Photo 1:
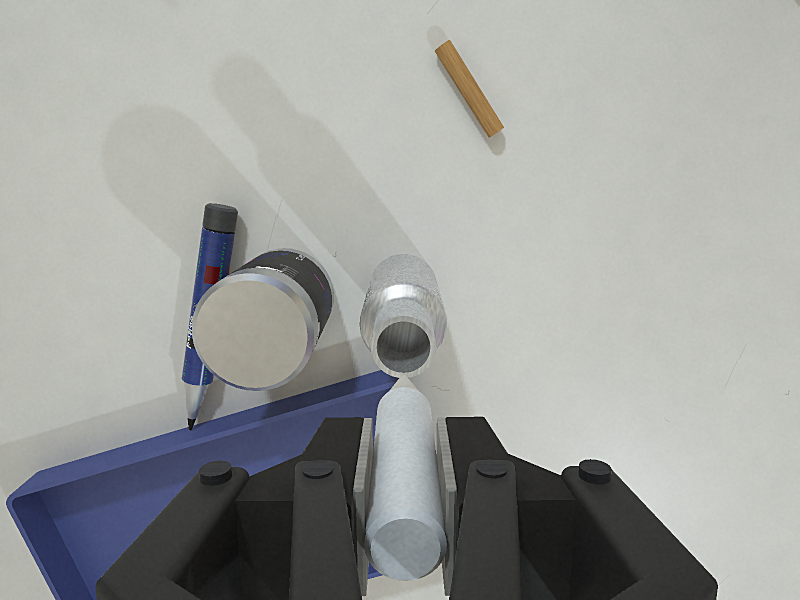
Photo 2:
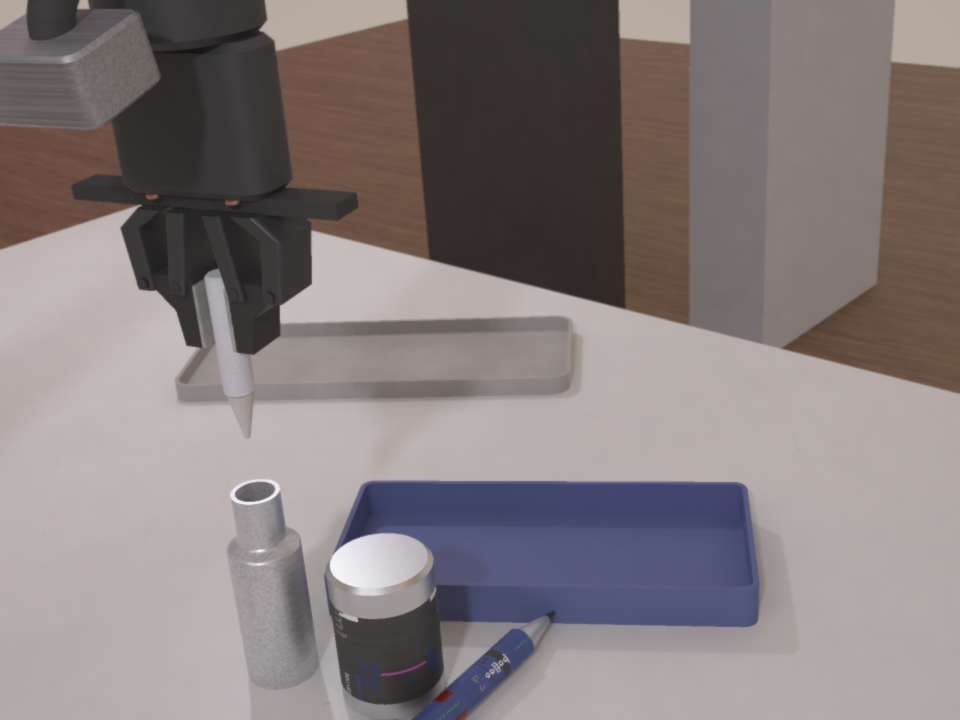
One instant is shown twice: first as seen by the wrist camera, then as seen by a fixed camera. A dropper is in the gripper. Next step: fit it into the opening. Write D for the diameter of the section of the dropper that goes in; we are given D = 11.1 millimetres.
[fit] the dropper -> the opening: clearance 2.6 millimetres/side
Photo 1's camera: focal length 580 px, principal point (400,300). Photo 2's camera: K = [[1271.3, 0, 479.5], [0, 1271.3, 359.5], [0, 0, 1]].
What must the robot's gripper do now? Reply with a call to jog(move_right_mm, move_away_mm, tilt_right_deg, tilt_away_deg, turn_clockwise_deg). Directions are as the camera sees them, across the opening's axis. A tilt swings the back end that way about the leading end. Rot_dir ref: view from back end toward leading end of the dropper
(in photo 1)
jog(-0.1, -0.9, 0, 0, 0)
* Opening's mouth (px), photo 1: (403,347)
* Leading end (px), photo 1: (403,379)
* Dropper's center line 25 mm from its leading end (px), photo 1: (404,420)
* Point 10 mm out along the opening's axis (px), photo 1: (403,358)
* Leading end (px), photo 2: (247,437)
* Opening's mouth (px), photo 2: (255,491)
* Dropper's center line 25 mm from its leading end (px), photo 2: (238,379)
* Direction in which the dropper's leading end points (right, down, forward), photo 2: [0.07, 0.91, 0.41]
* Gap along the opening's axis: 24 mm
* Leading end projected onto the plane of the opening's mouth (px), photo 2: (256,490)
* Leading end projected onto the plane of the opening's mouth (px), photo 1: (403,350)
